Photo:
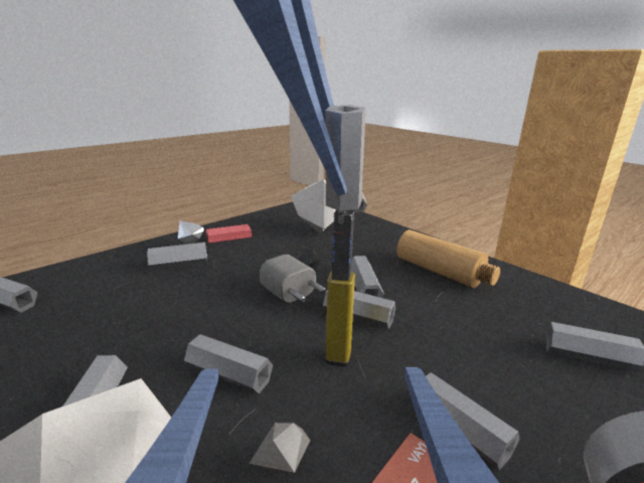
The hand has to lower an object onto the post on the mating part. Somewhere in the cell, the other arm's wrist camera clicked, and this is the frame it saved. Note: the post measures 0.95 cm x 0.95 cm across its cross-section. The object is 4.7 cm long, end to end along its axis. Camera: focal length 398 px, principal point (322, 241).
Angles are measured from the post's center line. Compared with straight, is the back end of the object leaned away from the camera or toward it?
Toward the camera
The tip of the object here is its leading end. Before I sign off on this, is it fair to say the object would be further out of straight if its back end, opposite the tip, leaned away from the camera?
No
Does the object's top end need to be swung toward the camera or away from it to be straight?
The top end needs to be swung away from the camera.
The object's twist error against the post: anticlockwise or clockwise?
The twist error is clockwise.
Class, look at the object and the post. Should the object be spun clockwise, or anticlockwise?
anticlockwise
